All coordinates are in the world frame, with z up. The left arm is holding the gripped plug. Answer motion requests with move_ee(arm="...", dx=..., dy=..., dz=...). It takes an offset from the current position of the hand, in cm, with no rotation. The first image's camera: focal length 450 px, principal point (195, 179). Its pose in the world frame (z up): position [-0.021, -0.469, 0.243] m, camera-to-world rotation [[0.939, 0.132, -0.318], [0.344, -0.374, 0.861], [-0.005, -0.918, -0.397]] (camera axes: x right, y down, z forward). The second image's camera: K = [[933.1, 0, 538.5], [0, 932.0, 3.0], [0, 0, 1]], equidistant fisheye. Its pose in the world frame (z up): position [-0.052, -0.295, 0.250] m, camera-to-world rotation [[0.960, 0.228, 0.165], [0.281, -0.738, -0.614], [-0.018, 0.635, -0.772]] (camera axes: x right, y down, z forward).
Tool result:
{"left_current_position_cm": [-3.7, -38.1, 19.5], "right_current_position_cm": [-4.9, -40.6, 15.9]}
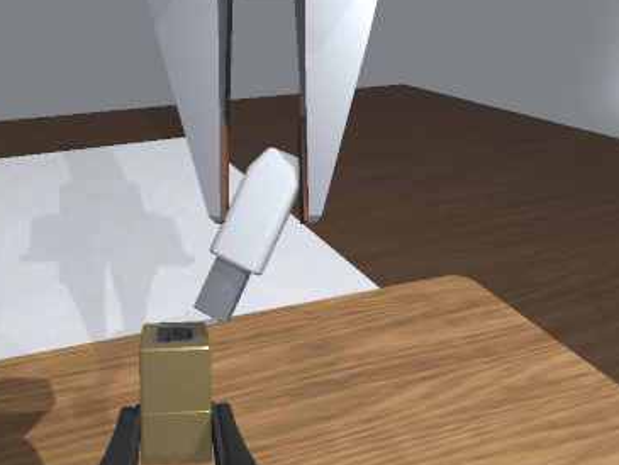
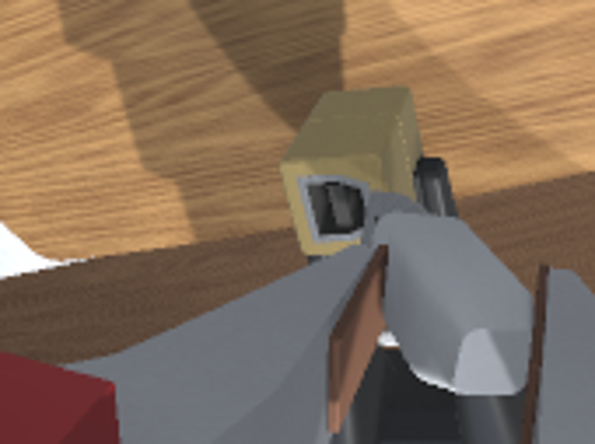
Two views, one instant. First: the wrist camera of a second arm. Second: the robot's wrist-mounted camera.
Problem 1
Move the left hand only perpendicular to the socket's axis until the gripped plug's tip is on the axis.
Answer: move_ee(arm="left", dx=-0.8, dy=-0.3, dz=0.0)

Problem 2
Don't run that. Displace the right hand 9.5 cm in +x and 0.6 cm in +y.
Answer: move_ee(arm="right", dx=9.5, dy=0.6, dz=0.0)
